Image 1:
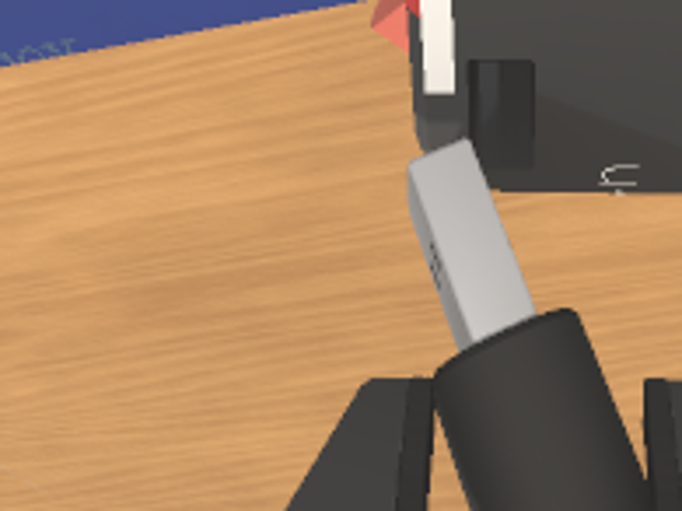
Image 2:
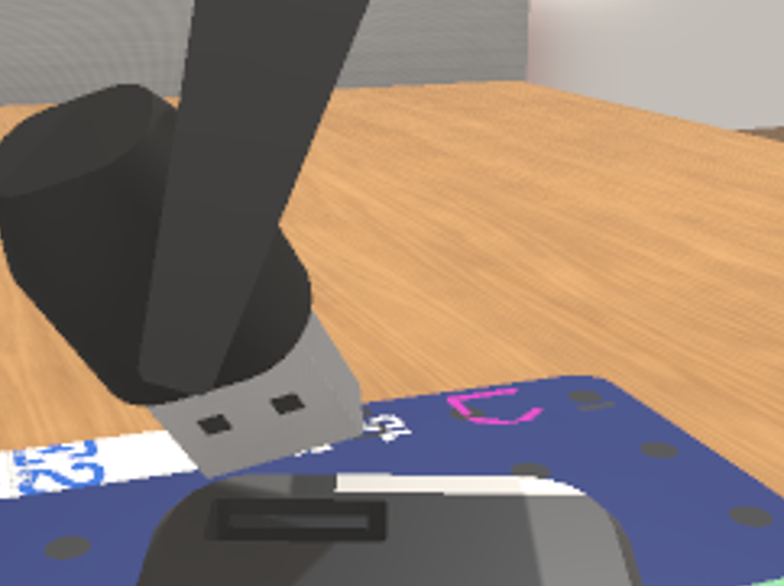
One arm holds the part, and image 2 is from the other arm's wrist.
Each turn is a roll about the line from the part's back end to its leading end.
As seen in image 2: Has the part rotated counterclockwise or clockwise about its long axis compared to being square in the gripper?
clockwise

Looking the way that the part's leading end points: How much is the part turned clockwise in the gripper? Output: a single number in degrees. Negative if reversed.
5
